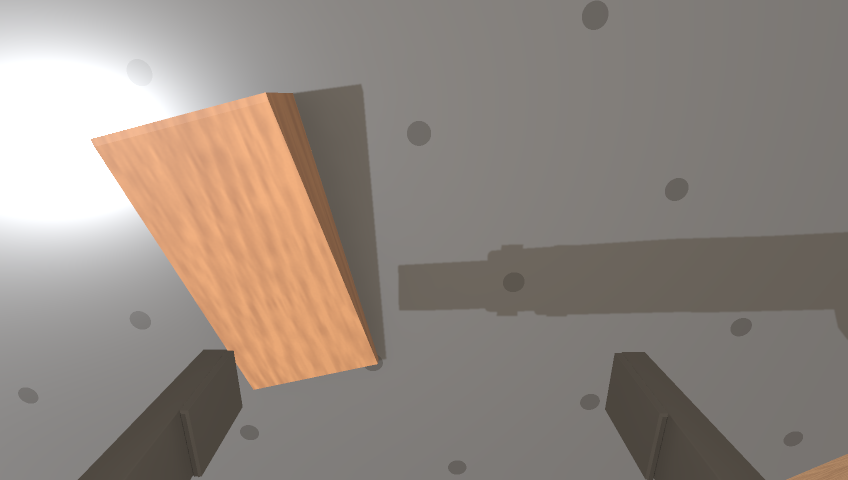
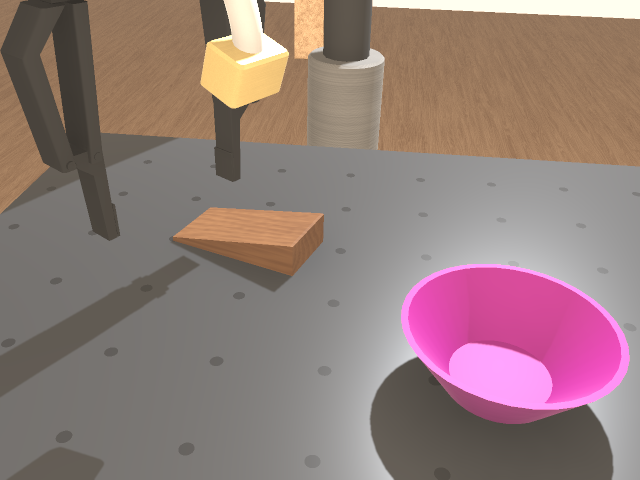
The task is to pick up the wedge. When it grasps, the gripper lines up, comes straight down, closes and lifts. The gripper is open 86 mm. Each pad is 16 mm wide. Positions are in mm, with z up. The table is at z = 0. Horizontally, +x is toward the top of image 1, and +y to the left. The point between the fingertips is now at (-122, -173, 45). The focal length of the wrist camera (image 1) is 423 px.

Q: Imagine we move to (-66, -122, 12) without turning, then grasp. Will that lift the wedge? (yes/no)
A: yes

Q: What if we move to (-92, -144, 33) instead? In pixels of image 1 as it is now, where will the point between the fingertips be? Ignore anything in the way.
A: (301, 240)

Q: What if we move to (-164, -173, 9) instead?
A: (424, 415)
